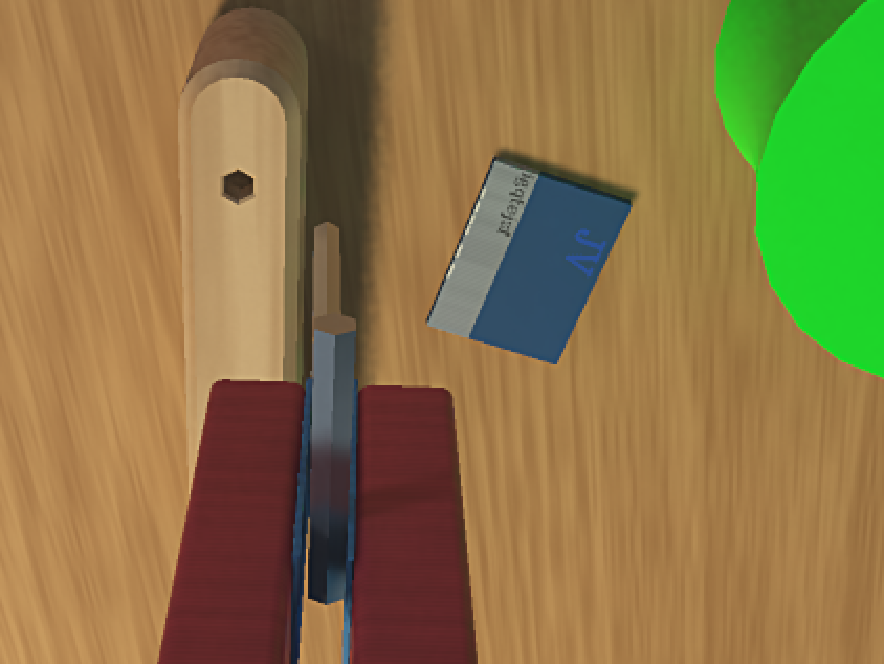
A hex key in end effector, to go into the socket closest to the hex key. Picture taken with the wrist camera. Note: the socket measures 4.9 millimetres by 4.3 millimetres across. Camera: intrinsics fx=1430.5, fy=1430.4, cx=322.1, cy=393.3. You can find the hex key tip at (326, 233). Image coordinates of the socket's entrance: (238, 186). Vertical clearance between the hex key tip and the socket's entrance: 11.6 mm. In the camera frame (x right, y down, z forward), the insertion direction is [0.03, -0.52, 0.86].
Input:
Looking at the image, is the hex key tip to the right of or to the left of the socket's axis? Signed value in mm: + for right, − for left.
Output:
13.3

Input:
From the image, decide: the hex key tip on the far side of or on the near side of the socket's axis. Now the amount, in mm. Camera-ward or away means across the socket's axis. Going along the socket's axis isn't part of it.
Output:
Far side, 0.1 mm

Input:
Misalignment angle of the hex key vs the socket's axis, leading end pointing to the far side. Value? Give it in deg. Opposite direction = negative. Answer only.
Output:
0

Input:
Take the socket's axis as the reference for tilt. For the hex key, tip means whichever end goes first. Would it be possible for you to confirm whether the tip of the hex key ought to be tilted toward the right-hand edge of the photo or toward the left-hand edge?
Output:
It ought to be tilted toward the right-hand edge.

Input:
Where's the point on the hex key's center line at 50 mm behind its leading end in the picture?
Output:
(326, 427)

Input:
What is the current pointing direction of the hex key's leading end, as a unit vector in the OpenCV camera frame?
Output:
[0.00, -0.52, 0.86]

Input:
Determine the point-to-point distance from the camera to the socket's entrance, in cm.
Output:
21.0 cm

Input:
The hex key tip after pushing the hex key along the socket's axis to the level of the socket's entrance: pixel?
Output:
(329, 200)
